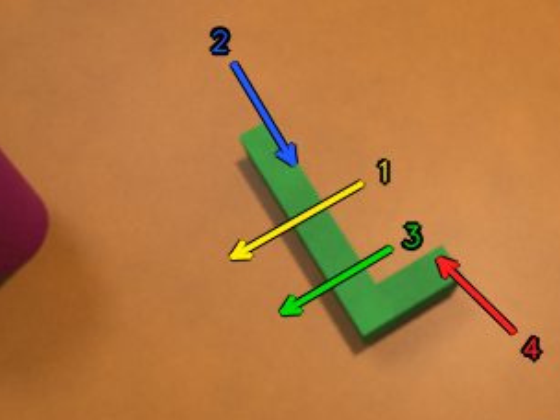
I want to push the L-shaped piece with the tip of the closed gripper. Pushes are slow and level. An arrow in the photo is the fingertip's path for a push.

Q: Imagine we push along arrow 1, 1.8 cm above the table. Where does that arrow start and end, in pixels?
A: From [360, 184] to [233, 256]

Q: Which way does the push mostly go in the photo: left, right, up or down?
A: left

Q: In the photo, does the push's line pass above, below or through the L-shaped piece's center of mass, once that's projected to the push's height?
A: Above it

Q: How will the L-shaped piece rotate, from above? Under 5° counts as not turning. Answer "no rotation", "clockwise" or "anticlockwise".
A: anticlockwise
